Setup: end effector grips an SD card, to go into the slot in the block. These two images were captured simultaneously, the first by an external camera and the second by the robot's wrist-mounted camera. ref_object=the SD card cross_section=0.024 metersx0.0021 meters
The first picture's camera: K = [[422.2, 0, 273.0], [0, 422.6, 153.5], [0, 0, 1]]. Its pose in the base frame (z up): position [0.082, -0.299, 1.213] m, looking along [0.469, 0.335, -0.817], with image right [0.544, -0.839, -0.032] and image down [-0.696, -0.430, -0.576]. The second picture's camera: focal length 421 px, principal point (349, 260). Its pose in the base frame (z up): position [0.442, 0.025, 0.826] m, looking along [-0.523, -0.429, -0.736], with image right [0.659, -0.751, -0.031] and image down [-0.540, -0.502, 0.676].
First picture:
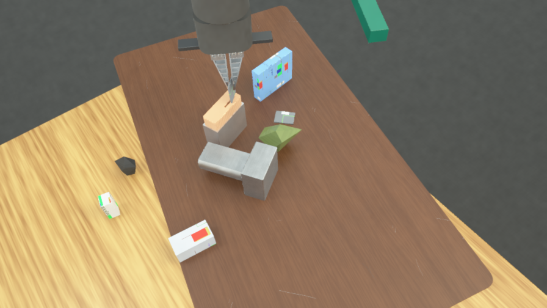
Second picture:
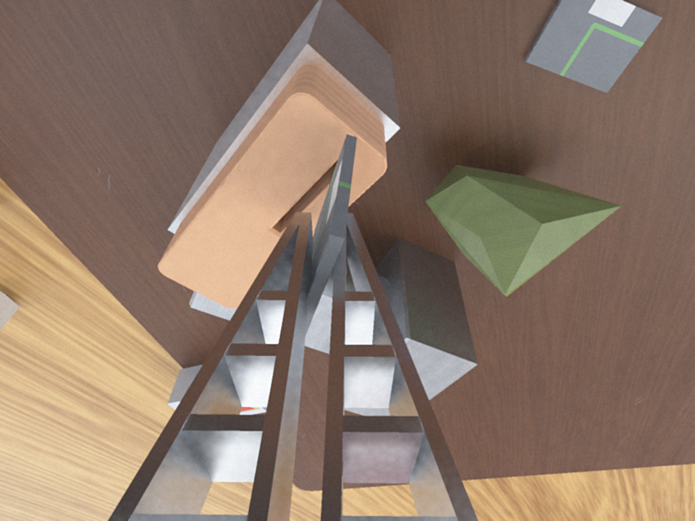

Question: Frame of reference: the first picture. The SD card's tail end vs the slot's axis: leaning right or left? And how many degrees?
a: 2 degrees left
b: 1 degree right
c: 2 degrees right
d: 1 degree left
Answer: a
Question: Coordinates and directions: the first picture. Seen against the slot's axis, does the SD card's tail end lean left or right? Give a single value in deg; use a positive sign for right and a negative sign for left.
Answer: -2
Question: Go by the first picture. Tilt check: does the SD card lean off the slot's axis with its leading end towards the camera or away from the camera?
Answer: towards
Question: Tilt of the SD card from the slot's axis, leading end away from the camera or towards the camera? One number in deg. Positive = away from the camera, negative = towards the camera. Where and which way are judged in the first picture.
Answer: -2
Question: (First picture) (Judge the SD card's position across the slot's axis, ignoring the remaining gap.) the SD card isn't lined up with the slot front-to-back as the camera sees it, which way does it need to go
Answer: forward, toward the camera
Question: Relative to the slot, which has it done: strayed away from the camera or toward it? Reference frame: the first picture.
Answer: away
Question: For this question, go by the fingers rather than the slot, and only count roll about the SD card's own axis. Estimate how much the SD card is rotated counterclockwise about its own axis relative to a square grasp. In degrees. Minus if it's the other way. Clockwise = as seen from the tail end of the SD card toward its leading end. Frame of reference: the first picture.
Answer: -17
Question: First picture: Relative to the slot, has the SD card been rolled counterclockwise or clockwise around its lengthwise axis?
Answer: counterclockwise
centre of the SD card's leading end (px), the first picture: (233, 97)
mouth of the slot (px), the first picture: (229, 101)
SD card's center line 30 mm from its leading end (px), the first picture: (230, 82)
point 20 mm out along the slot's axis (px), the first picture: (227, 92)
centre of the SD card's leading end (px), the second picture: (334, 186)
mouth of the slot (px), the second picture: (306, 200)
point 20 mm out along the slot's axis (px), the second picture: (295, 261)
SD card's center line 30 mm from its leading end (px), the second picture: (316, 286)
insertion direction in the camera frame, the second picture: [0.03, -0.68, 0.74]
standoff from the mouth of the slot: 2.2 mm
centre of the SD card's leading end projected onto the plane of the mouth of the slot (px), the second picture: (334, 180)
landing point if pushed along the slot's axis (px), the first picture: (233, 98)
